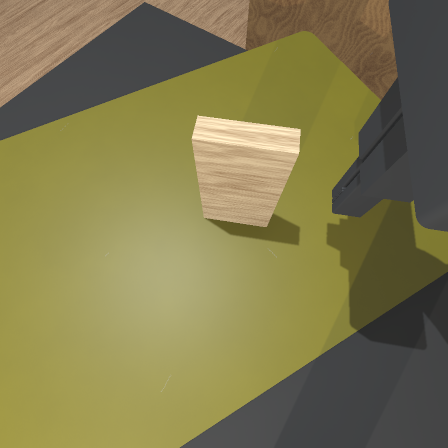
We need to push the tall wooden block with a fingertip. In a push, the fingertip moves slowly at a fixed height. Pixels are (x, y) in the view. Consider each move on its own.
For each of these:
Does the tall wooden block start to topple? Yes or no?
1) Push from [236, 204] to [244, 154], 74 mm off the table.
Yes
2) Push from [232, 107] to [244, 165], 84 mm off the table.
Yes
